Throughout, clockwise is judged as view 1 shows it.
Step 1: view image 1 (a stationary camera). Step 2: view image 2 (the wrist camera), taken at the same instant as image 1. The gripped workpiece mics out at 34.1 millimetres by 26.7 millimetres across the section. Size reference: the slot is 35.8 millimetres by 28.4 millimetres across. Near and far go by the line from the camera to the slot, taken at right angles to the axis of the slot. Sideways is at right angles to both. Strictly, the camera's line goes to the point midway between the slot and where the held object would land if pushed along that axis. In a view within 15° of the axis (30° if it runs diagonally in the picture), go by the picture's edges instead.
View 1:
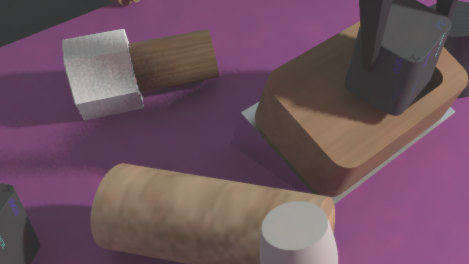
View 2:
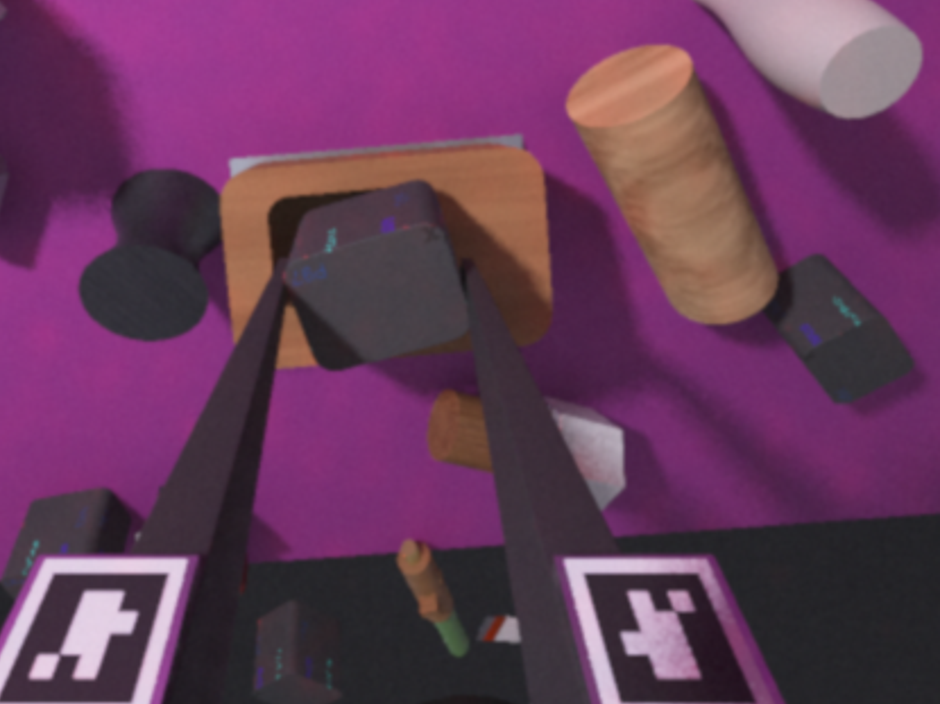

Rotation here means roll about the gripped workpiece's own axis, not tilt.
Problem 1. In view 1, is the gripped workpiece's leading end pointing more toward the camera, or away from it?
Away
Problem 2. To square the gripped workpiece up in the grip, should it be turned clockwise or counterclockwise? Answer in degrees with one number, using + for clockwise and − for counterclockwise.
18
